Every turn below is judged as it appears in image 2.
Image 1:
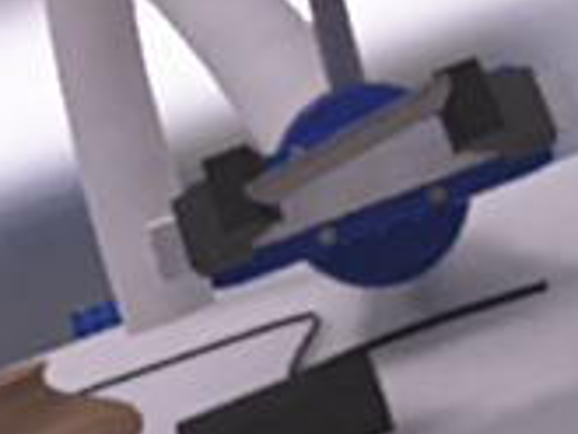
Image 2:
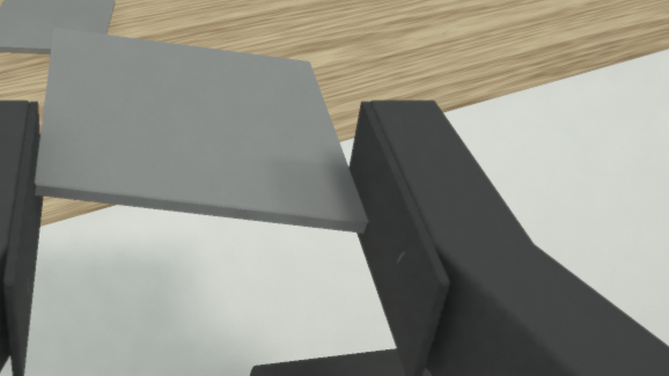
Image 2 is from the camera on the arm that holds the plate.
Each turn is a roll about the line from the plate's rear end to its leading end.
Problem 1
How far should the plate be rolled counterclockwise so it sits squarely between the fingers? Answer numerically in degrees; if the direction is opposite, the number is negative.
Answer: +8.7
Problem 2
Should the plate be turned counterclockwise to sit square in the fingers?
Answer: Yes
